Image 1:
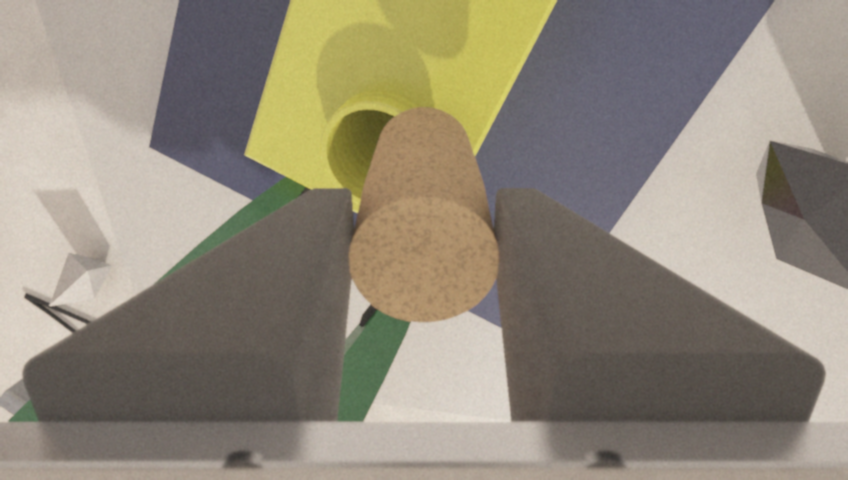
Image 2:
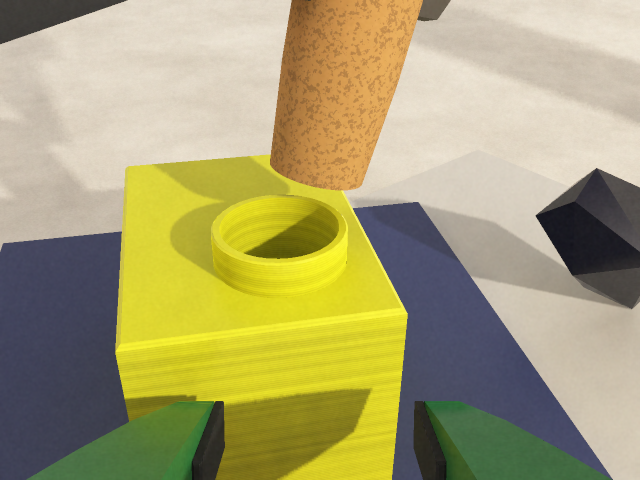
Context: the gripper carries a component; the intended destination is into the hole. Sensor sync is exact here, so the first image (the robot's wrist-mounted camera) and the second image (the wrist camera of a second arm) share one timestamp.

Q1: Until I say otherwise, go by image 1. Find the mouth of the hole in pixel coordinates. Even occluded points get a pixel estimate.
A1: [375, 158]
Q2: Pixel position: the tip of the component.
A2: [424, 150]
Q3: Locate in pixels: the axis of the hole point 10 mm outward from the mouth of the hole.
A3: [361, 176]
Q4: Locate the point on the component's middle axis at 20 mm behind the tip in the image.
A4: [424, 193]
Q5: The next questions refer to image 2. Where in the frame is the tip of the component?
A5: [316, 171]
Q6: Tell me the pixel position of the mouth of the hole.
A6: [279, 225]
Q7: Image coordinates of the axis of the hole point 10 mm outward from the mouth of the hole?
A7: [278, 182]
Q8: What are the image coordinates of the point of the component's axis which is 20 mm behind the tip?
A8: [337, 80]
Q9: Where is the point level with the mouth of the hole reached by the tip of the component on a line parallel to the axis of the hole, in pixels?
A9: [316, 196]
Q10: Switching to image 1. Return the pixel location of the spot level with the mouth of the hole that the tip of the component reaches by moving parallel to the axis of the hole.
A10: [430, 140]
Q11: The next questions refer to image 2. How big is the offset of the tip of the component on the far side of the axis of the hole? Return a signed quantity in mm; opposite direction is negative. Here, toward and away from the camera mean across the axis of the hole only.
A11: +12.6
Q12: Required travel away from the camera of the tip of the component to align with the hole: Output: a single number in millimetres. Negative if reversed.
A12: -12.6
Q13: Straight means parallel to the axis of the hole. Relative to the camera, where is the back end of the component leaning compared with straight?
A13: Away from the camera
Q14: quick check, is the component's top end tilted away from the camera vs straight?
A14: yes
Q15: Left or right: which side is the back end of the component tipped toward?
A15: Right
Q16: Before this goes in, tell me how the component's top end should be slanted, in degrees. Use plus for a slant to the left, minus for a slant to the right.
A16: +13°
